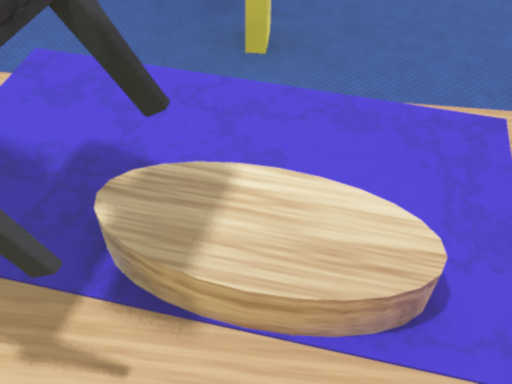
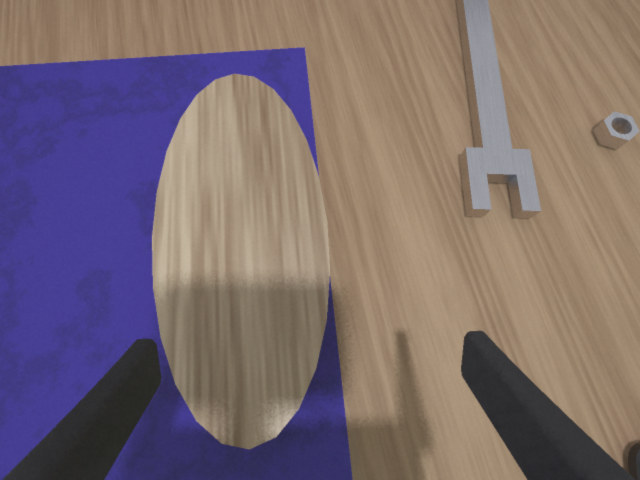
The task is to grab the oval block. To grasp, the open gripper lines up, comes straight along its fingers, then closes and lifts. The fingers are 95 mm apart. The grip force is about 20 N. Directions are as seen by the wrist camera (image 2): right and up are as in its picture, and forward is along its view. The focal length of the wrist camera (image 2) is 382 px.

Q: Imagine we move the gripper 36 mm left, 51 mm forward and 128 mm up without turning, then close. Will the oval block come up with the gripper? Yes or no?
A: No

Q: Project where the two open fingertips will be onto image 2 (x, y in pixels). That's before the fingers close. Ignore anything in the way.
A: (126, 35) and (339, 35)

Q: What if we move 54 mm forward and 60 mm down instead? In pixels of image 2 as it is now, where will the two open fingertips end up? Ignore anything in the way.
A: (209, 456) and (418, 449)

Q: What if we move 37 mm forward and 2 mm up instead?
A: (197, 328) and (428, 323)
